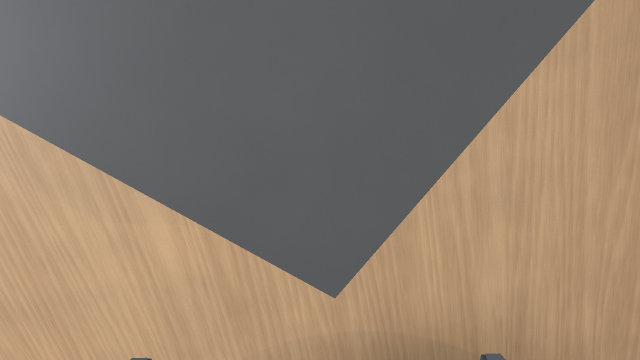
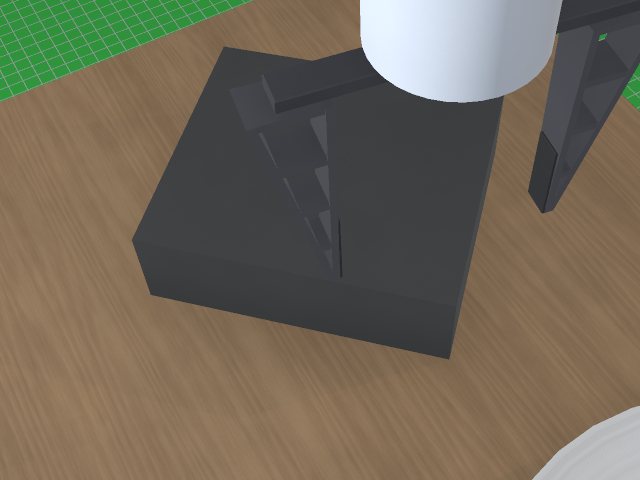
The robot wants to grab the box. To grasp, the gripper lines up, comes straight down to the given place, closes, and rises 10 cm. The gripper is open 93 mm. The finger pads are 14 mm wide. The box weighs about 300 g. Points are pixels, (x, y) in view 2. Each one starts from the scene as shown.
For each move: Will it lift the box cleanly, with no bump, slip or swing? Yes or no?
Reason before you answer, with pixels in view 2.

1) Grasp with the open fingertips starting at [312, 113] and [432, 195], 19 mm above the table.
Way in: a finger hits the box at [427, 165].
Answer: No

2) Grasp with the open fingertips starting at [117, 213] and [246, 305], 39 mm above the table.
Way in: clear.
The fingers overlap it by 13 mm from their tips.
They meet a corner or a slope.
That's too steep for friction to hold.
Answer: No
